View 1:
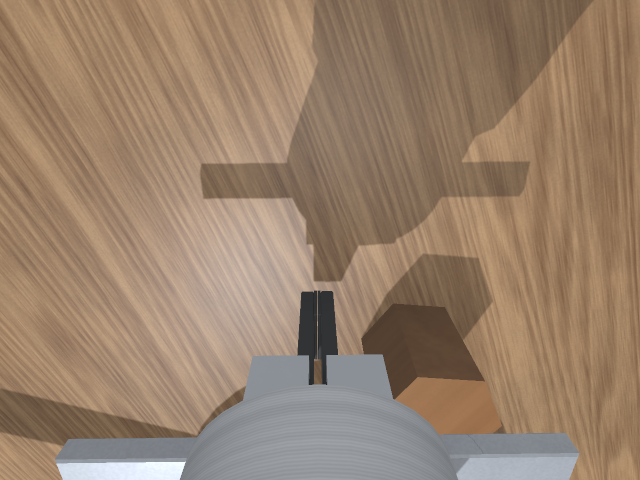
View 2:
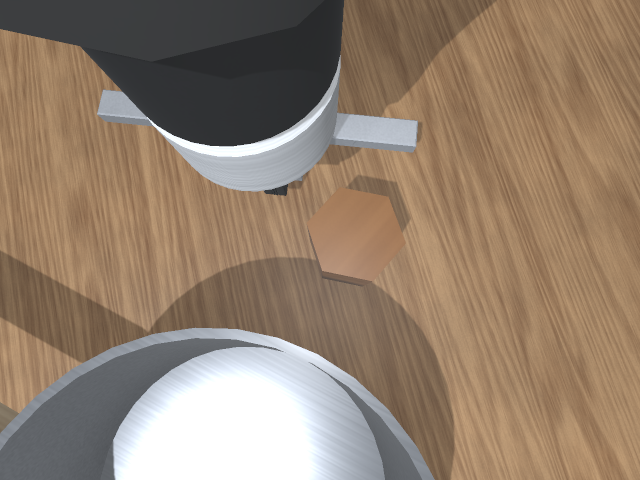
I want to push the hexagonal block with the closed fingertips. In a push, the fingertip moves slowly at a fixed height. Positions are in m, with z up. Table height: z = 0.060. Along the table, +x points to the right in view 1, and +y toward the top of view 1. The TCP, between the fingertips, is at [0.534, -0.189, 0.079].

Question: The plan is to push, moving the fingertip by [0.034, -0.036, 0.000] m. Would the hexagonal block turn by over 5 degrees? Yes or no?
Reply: Yes

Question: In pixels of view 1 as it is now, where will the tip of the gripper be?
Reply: [402, 385]

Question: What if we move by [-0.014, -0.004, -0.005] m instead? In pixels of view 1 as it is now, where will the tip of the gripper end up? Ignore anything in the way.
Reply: [281, 312]

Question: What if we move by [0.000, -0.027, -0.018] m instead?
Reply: [317, 340]

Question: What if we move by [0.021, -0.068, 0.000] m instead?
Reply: [364, 441]
